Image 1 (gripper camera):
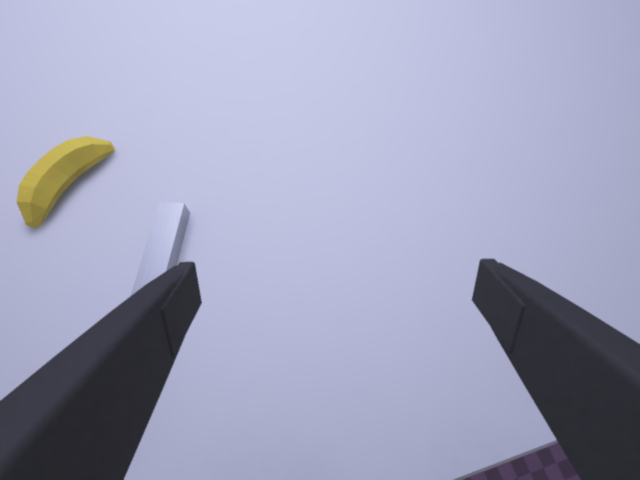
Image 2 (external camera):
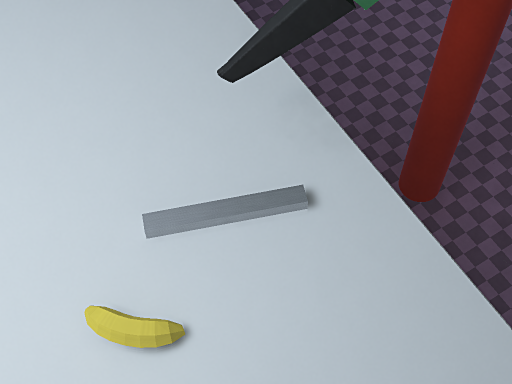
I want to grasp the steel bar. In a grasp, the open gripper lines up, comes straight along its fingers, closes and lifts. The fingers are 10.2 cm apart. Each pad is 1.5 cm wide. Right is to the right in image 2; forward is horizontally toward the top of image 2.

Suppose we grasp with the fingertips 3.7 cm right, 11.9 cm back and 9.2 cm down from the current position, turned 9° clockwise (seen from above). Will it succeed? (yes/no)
no
